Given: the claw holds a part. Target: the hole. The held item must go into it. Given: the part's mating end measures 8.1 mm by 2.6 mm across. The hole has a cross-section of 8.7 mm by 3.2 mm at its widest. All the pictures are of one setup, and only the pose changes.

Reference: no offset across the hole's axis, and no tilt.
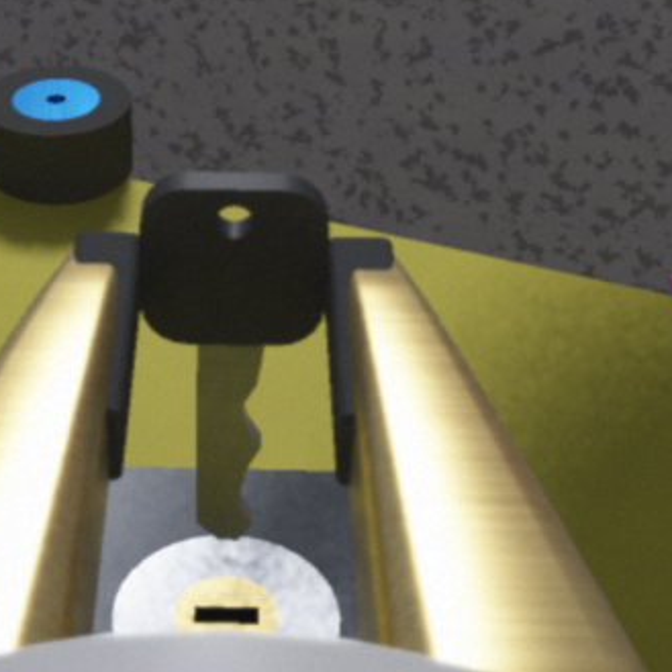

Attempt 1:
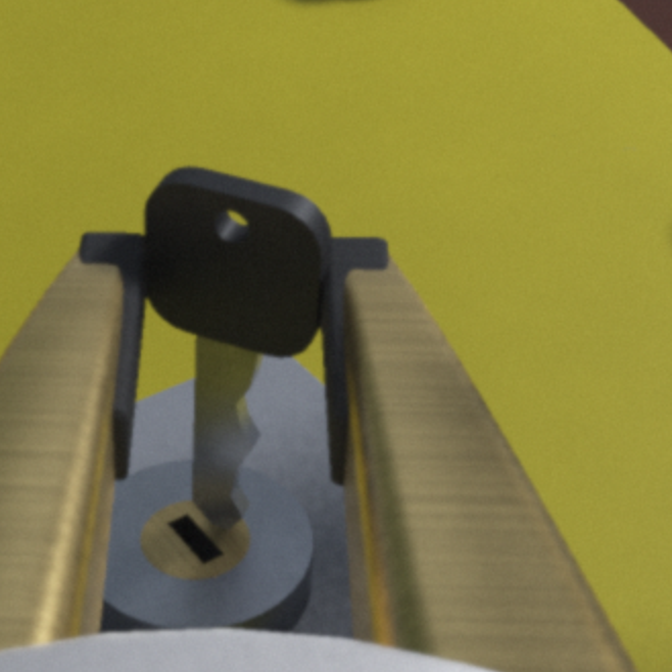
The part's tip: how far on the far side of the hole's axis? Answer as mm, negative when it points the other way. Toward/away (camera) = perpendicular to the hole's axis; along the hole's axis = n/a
2.2
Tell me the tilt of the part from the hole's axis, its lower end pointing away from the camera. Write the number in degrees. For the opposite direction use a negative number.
3
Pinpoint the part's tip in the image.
[223, 520]
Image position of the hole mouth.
[195, 538]

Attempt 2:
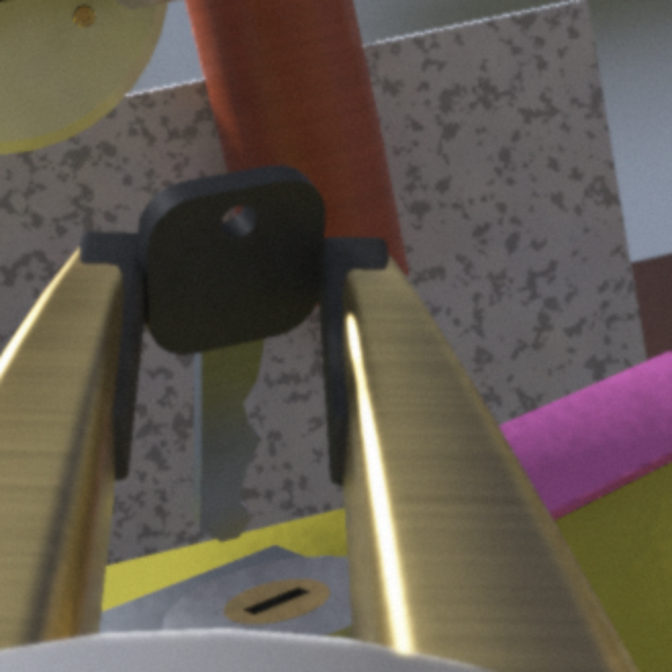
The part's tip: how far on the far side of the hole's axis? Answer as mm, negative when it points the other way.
-1.4
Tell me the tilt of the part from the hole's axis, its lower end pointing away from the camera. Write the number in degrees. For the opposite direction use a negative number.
26
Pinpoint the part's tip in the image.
[226, 533]
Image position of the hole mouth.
[276, 601]

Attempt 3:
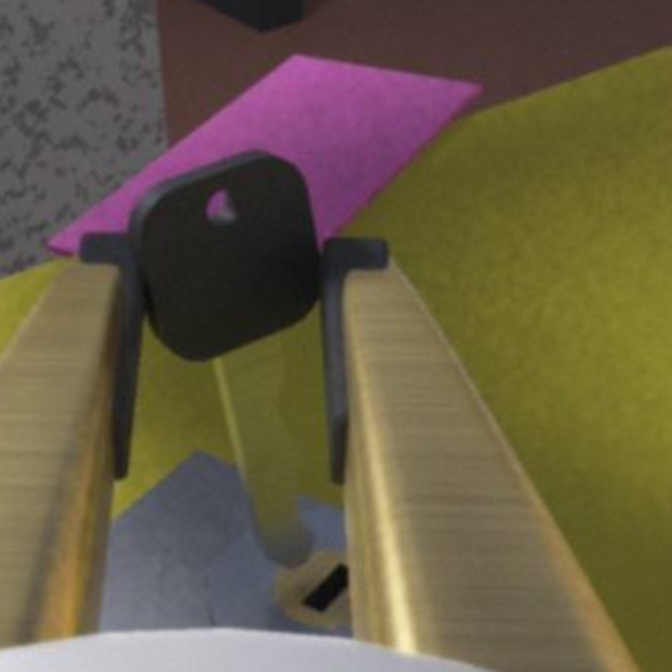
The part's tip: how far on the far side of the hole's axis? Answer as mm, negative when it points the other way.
2.2
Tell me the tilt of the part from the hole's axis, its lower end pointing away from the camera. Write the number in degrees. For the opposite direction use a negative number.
-6
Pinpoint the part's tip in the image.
[294, 561]
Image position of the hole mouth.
[331, 588]

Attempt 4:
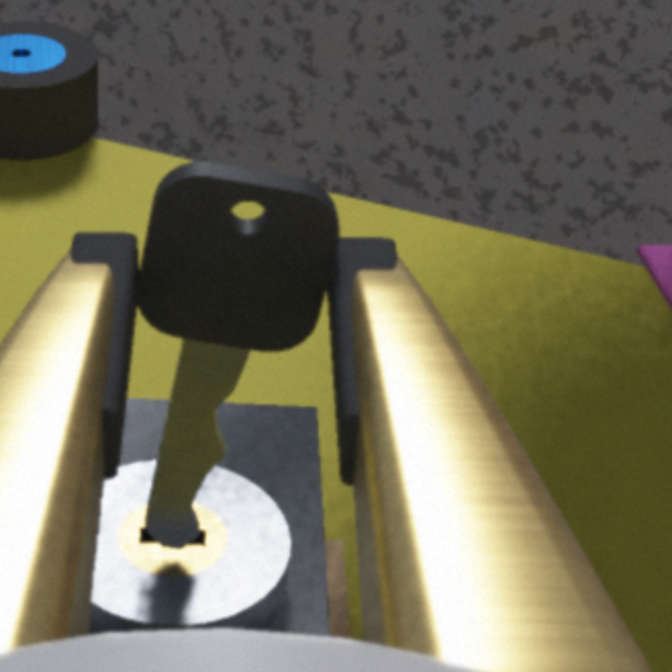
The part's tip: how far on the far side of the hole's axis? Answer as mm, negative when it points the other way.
-3.3
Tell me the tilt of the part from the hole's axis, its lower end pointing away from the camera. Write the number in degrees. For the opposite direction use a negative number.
-3
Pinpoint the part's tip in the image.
[172, 542]
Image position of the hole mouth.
[172, 536]

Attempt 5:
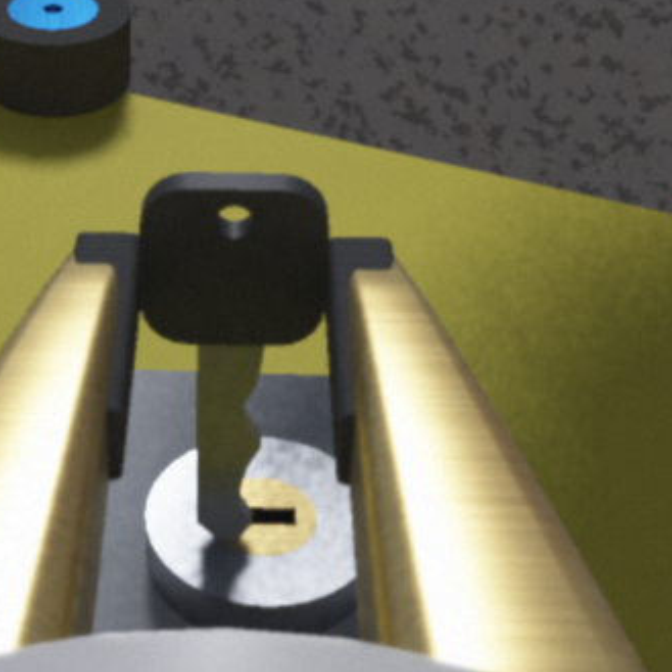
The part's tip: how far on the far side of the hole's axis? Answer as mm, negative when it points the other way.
-3.7
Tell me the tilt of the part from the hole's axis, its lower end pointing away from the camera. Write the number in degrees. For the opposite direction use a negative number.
-2
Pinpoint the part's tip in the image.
[228, 533]
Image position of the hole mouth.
[262, 516]

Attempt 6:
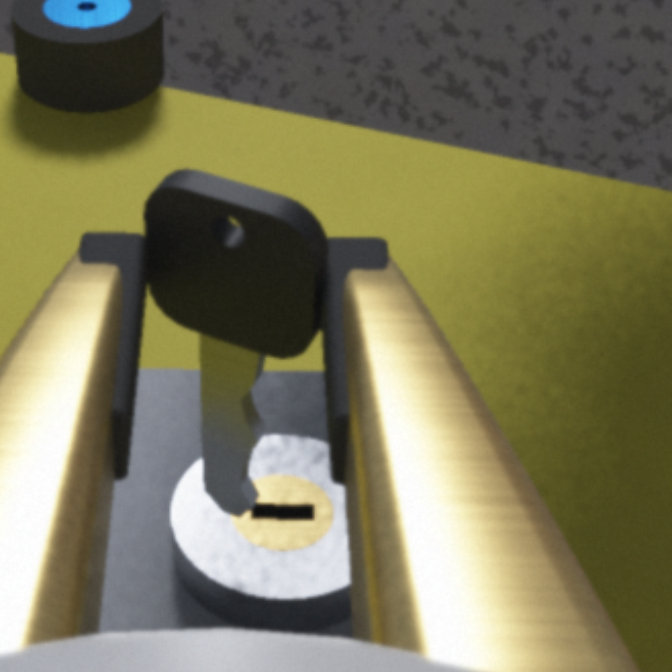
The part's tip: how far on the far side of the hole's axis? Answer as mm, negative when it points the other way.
-6.1
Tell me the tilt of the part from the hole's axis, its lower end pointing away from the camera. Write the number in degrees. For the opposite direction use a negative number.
3
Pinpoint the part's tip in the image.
[235, 508]
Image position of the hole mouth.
[282, 511]

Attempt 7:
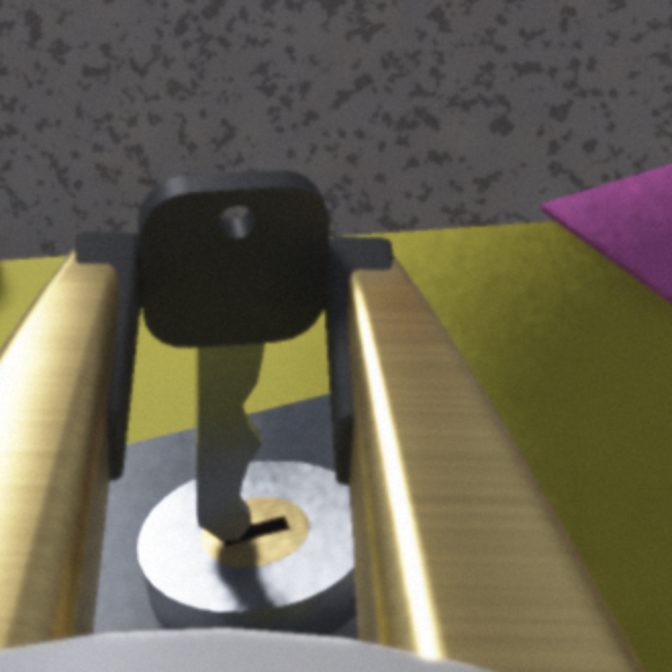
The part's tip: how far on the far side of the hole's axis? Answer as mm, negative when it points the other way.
-0.1
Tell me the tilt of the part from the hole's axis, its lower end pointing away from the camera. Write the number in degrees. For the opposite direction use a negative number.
7
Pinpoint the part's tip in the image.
[227, 533]
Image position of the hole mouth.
[255, 531]
